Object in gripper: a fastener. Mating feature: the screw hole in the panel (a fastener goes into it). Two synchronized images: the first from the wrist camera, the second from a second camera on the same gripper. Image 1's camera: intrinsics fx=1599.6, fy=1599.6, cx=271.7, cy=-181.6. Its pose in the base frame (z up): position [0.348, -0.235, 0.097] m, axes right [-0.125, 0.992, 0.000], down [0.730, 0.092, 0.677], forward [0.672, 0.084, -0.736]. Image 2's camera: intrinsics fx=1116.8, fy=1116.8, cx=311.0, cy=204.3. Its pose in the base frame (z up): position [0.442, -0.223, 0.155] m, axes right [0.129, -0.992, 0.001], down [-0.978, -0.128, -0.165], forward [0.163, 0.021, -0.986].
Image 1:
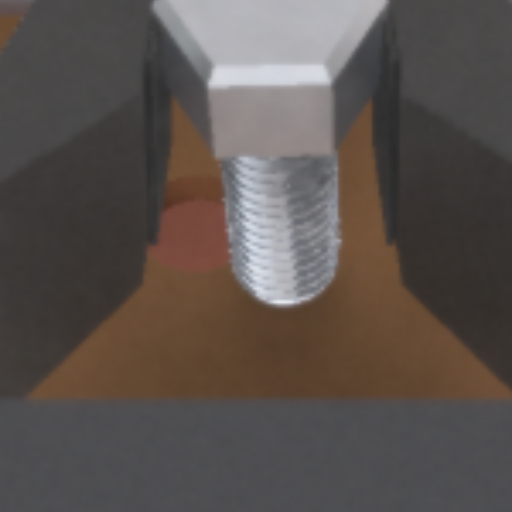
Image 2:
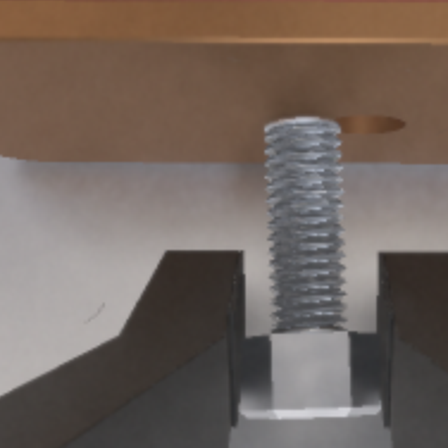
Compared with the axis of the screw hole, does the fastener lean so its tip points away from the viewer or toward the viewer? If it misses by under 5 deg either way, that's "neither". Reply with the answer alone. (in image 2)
neither

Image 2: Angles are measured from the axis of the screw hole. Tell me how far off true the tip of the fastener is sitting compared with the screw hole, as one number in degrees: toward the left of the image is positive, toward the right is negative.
2.3°

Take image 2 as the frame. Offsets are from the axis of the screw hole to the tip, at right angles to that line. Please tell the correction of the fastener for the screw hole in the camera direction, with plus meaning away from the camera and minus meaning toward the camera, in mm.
+4.8 mm

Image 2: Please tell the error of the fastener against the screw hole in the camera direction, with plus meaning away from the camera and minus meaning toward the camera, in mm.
-4.8 mm
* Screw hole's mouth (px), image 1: (196, 222)
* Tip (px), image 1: (285, 259)
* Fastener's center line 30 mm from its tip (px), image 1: (272, 48)
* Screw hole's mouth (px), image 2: (365, 124)
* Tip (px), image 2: (302, 125)
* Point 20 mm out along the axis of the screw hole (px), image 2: (366, 276)
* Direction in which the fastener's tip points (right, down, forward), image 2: [-0.04, -0.99, 0.16]
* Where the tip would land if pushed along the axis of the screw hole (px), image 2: (302, 116)
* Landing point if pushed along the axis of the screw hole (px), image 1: (285, 266)

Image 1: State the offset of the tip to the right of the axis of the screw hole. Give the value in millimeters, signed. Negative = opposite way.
8.1
